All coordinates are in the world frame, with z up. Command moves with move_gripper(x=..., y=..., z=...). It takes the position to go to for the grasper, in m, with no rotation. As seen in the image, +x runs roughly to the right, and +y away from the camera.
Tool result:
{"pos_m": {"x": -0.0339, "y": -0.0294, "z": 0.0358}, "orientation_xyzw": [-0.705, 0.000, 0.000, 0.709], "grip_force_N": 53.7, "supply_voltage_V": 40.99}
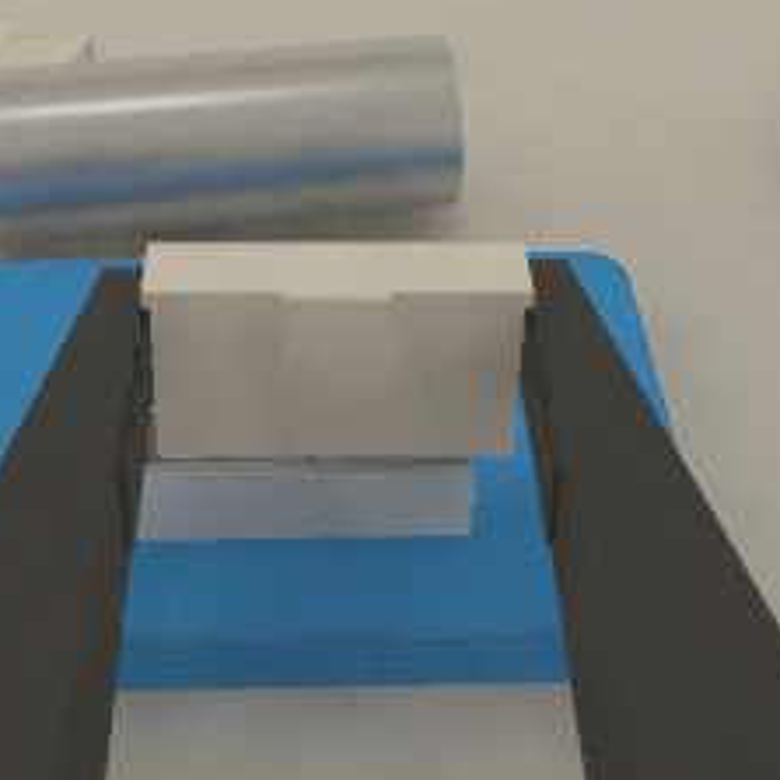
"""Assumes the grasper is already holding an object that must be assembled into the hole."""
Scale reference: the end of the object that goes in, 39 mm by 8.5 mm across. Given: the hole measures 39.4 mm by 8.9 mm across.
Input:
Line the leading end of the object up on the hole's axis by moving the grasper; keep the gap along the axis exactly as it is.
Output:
move_gripper(x=-0.0398, y=-0.0260, z=0.0358)

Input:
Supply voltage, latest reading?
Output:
40.99 V

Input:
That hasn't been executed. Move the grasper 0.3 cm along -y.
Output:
move_gripper(x=-0.0339, y=-0.0324, z=0.0358)
